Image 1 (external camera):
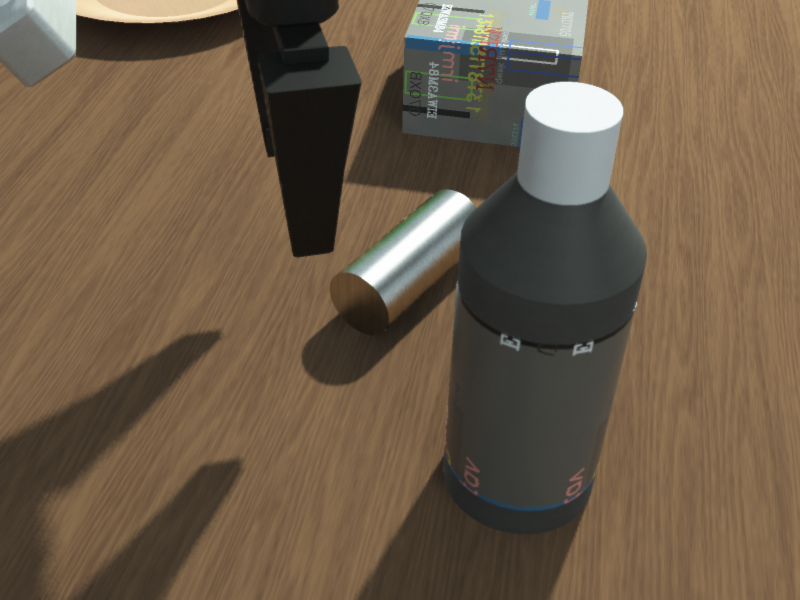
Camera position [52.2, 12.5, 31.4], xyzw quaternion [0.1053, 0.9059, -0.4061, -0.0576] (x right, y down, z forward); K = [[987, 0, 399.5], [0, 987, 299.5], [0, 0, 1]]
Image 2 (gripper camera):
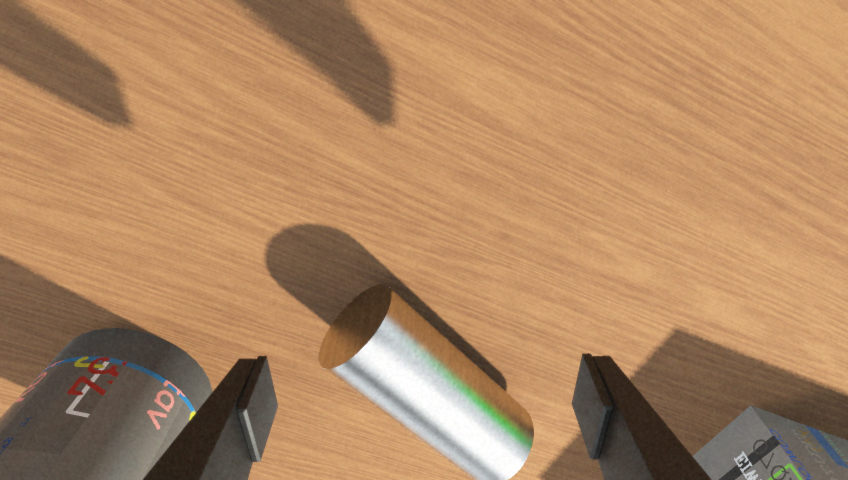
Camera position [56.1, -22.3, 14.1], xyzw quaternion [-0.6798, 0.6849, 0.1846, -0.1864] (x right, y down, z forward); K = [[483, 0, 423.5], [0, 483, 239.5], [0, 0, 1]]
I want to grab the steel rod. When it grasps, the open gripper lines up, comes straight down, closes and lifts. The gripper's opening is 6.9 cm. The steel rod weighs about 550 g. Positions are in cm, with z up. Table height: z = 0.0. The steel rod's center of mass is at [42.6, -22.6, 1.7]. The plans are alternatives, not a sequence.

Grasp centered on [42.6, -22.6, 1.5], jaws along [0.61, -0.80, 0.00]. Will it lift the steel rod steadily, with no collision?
Yes.

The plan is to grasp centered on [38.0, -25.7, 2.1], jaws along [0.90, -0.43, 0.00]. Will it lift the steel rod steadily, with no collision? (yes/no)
no

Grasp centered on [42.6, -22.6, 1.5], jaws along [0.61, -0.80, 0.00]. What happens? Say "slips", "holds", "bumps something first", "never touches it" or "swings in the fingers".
holds

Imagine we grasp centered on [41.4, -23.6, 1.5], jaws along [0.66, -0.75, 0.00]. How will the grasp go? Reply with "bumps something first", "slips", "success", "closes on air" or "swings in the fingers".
success

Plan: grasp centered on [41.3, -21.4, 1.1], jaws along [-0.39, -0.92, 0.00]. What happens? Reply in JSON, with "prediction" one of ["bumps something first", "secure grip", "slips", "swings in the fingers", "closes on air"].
{"prediction": "bumps something first"}

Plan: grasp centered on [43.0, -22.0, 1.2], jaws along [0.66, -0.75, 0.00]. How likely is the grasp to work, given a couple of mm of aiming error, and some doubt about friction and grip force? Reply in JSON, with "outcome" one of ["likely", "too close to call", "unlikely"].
{"outcome": "likely"}
